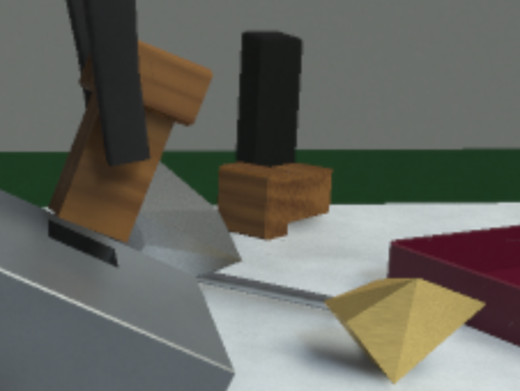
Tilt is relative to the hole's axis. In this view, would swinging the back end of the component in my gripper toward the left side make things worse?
Yes
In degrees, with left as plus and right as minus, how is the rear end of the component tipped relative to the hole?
+4°
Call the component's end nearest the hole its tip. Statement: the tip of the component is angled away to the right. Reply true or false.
true
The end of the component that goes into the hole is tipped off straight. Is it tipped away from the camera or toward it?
toward
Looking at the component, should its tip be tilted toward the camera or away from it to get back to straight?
away
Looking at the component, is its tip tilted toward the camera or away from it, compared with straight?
toward
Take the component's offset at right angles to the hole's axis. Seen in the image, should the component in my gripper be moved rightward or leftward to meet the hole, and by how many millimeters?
Rightward, 1.1 mm
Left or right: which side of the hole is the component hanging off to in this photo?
left
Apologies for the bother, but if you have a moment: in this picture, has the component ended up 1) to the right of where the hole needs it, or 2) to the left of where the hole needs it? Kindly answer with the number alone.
2
